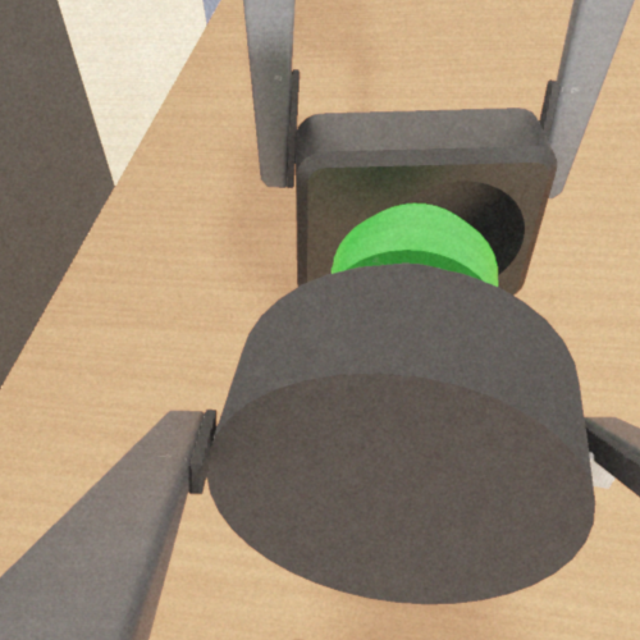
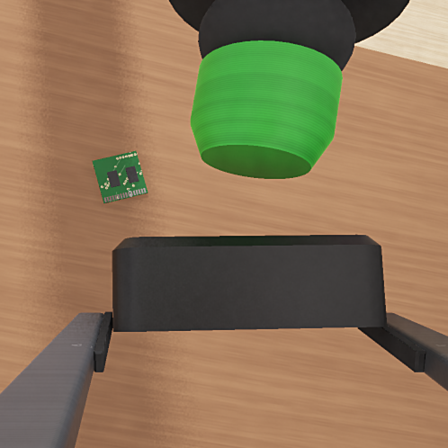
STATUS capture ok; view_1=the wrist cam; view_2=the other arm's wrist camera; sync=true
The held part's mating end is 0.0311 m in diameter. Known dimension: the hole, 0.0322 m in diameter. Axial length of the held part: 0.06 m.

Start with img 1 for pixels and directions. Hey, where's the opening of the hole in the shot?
(451, 242)
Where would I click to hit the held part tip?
(415, 255)
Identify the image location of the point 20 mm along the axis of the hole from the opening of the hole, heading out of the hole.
(466, 302)
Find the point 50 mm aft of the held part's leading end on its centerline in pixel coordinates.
(395, 450)
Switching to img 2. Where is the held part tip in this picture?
(254, 163)
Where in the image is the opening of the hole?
(197, 249)
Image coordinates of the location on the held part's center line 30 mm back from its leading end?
(275, 33)
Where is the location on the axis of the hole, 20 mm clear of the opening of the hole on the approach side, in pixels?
(195, 166)
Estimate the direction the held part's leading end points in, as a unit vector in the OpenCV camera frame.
[-0.17, 0.98, -0.08]
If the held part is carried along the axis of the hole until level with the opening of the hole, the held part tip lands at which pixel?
(258, 242)
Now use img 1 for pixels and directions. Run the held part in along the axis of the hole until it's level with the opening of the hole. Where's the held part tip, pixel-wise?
(404, 203)
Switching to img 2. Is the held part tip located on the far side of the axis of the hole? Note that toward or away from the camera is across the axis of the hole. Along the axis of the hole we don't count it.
no
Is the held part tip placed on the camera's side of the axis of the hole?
yes
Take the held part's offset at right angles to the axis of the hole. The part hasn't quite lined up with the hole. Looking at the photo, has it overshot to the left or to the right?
It has overshot to the right.
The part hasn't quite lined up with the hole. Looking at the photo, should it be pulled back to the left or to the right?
It should be pulled back to the left.
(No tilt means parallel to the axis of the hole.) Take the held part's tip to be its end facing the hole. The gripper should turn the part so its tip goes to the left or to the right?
So the tip goes to the right.
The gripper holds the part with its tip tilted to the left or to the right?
The tip is tilted to the left.
